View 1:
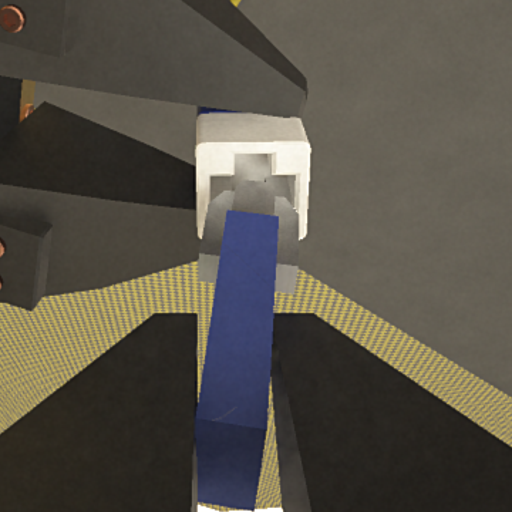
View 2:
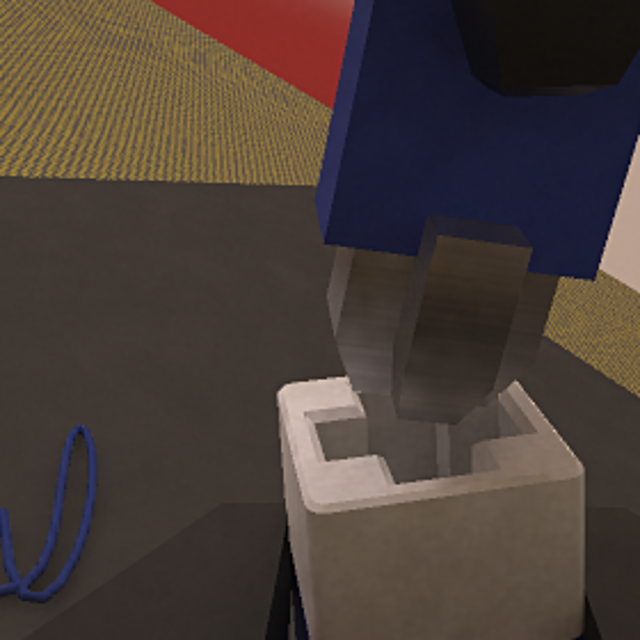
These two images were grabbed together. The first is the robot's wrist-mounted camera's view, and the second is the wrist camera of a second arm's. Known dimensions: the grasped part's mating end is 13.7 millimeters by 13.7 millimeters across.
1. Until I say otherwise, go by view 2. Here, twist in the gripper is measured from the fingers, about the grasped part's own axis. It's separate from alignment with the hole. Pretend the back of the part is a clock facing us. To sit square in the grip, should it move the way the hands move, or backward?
It should move backward, 2°.

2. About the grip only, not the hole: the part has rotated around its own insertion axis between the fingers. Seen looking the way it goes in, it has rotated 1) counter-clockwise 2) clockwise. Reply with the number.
2

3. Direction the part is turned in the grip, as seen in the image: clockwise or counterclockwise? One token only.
clockwise

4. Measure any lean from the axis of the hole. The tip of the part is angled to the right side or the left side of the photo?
It is angled to the left side.

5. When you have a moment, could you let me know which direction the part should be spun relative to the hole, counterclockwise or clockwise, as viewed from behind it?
Counterclockwise

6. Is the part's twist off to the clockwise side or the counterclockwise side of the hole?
clockwise

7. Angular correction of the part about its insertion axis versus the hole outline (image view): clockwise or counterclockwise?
counterclockwise

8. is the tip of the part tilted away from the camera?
yes

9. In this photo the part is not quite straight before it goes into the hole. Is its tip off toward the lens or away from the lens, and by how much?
Away from the lens, 5°
